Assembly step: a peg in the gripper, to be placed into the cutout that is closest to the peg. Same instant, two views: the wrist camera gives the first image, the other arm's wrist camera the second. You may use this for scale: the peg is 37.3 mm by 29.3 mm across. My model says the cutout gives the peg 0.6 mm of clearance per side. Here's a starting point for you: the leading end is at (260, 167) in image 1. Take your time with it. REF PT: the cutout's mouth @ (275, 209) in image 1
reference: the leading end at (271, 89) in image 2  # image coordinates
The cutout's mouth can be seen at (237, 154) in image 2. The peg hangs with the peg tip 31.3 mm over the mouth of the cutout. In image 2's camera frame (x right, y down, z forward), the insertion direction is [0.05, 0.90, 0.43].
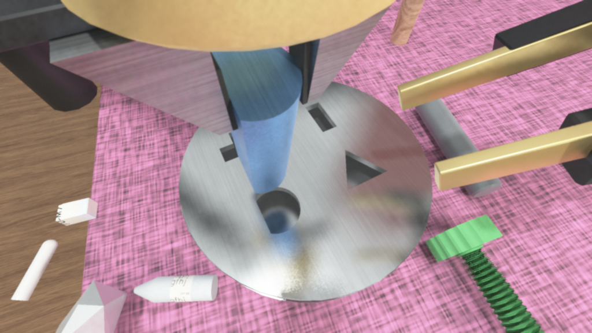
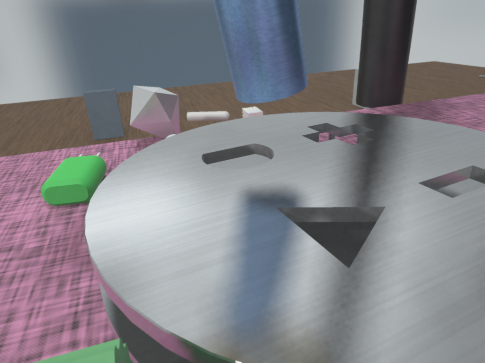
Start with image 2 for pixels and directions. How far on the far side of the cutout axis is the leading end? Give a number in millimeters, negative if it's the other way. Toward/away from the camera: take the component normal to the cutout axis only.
+10

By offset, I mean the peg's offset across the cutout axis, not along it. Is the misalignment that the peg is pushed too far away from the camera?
Yes

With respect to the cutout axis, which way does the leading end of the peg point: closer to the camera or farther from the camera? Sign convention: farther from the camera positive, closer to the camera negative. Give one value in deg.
+5.3

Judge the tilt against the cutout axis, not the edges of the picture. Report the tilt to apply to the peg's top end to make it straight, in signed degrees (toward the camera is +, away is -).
-5.3°

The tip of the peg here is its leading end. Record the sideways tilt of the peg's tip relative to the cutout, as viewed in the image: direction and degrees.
Right, 9.8°

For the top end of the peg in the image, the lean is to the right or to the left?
left
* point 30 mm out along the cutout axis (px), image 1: (273, 192)
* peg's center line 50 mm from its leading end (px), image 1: (257, 134)
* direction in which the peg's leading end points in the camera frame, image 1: [-0.10, 0.36, 0.93]
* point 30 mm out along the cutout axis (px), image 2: (234, 97)
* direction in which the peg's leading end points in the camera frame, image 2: [0.22, 0.84, 0.50]
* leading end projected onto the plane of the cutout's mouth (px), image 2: (272, 147)
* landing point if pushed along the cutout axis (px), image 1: (264, 187)
